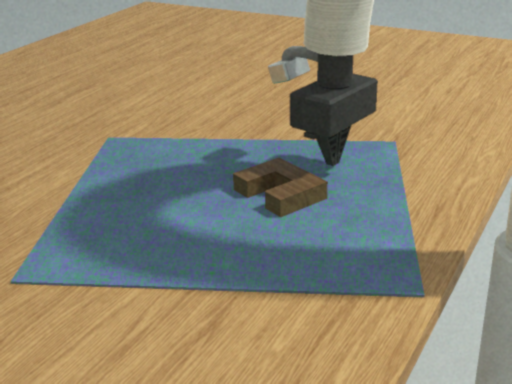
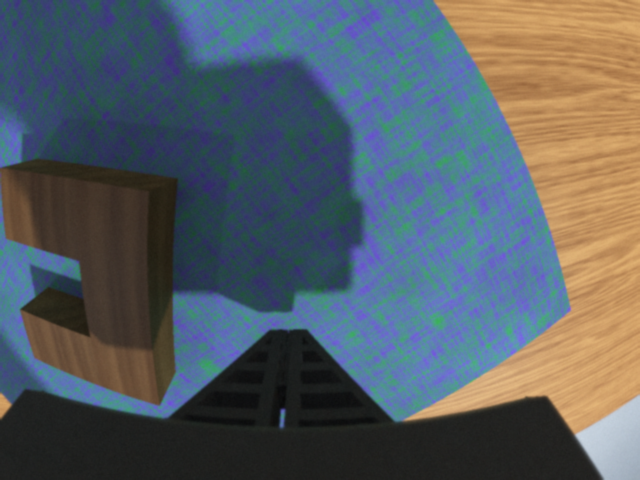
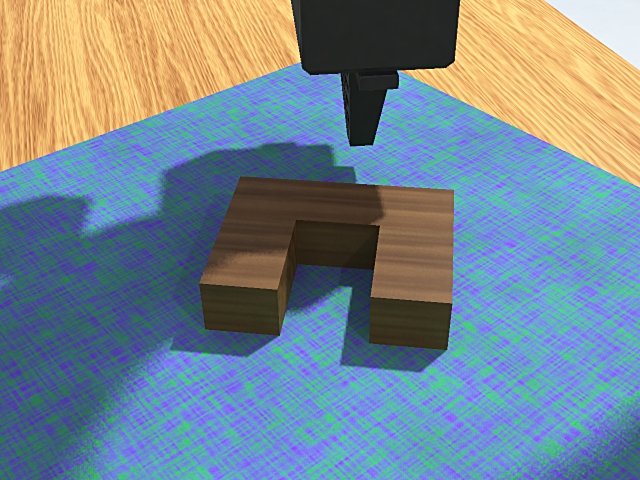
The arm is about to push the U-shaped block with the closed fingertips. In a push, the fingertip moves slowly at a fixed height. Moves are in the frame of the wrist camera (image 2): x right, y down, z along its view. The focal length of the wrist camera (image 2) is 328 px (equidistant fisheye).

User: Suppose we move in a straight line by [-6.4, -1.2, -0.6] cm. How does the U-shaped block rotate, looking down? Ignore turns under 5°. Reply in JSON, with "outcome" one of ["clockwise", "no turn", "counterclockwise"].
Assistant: {"outcome": "no turn"}
